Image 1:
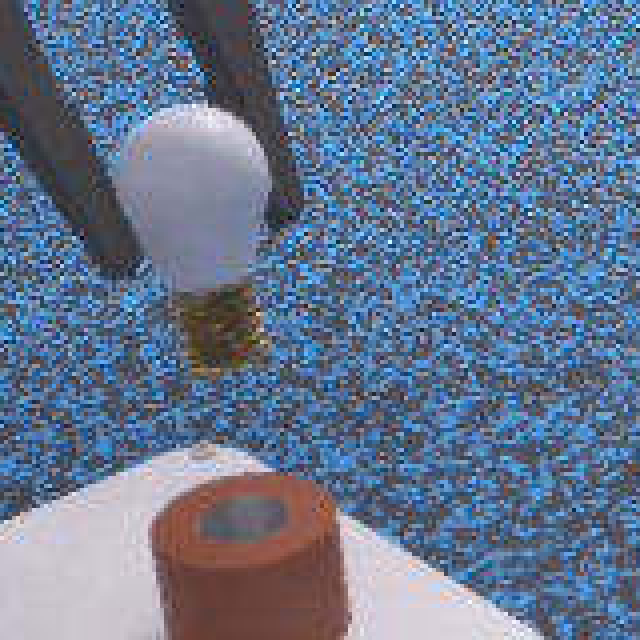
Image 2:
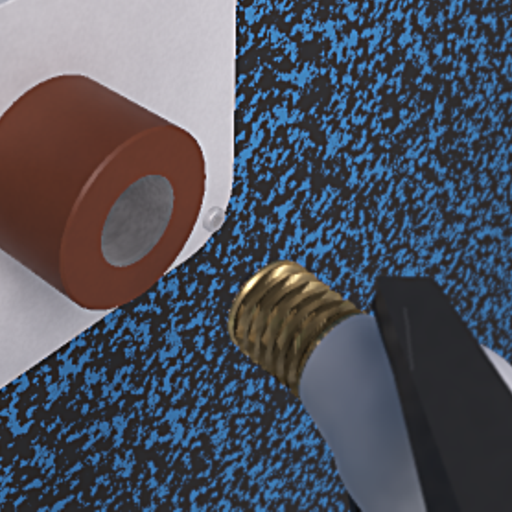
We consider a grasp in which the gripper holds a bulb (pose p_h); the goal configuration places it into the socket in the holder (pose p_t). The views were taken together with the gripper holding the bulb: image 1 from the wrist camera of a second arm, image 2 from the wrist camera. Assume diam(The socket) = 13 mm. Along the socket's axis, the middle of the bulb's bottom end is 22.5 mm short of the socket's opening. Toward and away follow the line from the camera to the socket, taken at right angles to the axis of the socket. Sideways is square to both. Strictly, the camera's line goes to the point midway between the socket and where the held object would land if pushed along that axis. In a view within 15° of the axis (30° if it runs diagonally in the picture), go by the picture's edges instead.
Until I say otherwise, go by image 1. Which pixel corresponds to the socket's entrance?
(242, 517)
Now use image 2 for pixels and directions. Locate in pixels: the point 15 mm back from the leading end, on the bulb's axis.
(361, 378)
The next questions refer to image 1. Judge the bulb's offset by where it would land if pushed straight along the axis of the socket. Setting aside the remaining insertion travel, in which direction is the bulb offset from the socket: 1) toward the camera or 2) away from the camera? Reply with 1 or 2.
2
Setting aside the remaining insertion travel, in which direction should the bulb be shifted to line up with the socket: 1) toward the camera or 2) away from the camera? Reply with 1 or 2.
1
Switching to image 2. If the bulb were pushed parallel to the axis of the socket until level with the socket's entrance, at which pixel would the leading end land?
(125, 214)
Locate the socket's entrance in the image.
(138, 220)
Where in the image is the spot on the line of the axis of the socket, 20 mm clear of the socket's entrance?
(258, 297)
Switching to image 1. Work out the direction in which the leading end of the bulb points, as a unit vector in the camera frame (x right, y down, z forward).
[0.16, 0.95, 0.26]
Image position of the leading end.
(226, 360)
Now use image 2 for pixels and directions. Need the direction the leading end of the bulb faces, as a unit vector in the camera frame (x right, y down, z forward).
[-0.57, -0.40, 0.72]
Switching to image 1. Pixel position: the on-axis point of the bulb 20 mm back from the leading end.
(198, 219)
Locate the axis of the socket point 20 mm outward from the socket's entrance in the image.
(223, 388)
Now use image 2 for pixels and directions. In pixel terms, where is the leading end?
(263, 302)
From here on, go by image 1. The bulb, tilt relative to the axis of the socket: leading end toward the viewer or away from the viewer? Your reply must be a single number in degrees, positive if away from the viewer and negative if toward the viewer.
-7
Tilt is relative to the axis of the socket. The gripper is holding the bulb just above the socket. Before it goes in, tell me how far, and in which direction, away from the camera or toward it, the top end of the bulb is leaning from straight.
7 degrees, away from the camera
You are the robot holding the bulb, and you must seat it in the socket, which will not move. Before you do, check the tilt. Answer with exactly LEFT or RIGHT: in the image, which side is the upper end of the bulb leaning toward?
LEFT
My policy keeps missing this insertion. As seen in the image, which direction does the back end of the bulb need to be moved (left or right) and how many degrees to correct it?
Right, 3 degrees
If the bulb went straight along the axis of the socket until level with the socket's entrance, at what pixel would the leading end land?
(248, 505)
